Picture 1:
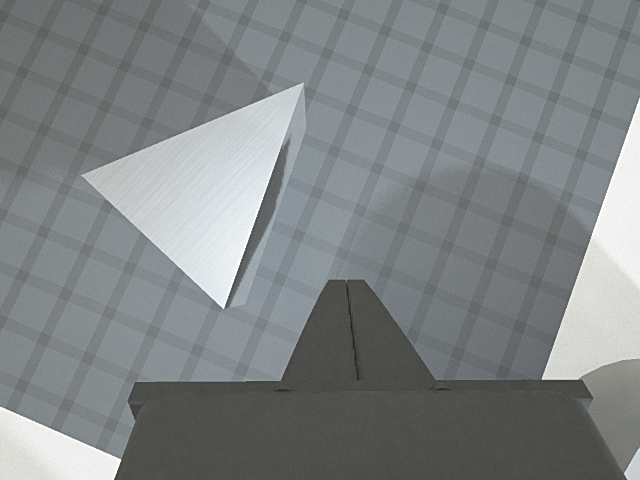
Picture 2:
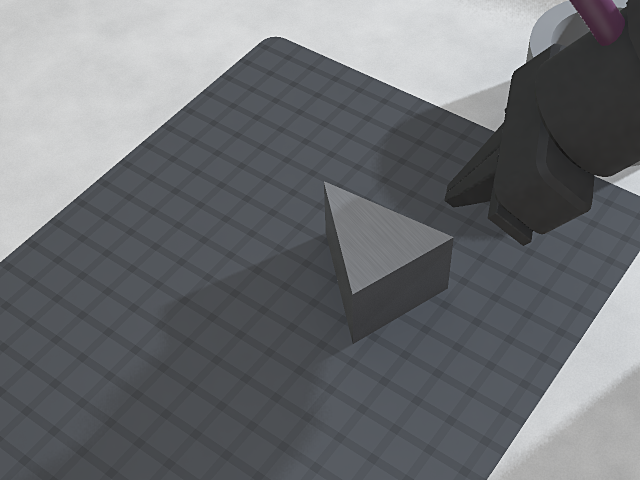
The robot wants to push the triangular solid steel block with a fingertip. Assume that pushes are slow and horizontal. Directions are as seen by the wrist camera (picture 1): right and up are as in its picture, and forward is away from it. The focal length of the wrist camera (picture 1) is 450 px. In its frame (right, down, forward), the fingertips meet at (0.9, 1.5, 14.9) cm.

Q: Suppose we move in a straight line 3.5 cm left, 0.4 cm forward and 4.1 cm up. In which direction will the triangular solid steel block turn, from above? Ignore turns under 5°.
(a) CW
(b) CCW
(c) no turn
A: b
